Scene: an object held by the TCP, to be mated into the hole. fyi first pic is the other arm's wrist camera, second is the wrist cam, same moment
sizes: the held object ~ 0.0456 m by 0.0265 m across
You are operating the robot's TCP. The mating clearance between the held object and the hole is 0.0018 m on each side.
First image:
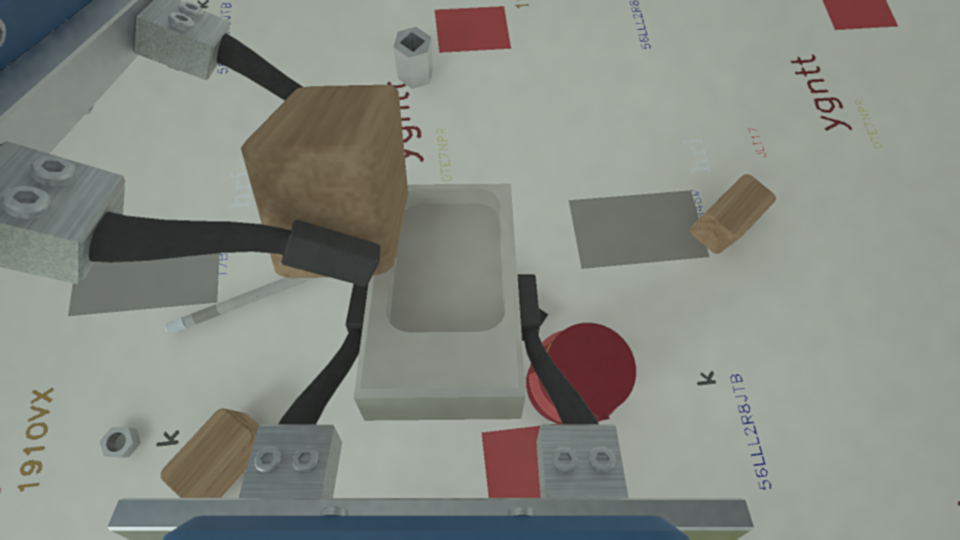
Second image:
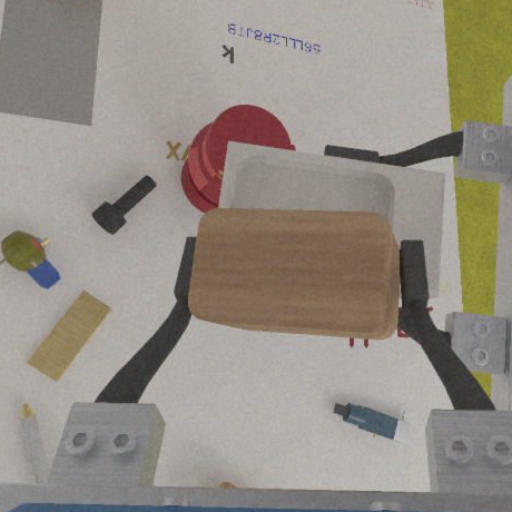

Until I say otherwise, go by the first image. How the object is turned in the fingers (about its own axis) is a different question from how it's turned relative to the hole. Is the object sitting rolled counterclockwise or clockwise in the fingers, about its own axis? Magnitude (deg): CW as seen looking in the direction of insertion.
Clockwise, 4°
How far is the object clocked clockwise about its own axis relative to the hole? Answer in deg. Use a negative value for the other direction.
-1
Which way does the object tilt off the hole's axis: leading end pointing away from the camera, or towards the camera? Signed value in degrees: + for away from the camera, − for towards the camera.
-20
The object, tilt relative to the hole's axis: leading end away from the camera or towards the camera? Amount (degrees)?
Towards, 20°
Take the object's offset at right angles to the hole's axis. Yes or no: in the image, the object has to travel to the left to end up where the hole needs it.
No
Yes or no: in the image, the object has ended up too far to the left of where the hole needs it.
Yes
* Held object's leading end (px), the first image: (349, 228)
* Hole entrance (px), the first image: (447, 253)
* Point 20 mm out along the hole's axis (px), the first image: (443, 202)
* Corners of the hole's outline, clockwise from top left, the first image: (398, 189), (499, 188), (506, 331), (383, 332)
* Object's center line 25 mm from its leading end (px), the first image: (333, 130)
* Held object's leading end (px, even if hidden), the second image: (315, 285)
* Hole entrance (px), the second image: (313, 211)
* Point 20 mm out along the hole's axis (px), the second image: (322, 192)
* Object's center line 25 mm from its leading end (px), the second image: (291, 269)
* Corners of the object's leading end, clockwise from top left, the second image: (244, 238), (398, 244), (393, 337), (234, 325)
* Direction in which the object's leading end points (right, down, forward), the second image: [0.20, 0.24, 0.95]
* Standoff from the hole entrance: 12.4 mm
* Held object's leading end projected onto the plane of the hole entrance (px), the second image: (310, 290)
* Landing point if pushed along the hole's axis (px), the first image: (358, 258)
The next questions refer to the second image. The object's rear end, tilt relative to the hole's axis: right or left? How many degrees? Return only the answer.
Left, 20°
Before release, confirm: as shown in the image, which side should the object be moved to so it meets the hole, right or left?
Right
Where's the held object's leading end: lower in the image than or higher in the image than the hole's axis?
Lower
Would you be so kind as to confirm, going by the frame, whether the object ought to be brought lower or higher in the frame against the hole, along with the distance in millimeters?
Higher, 24.0 mm
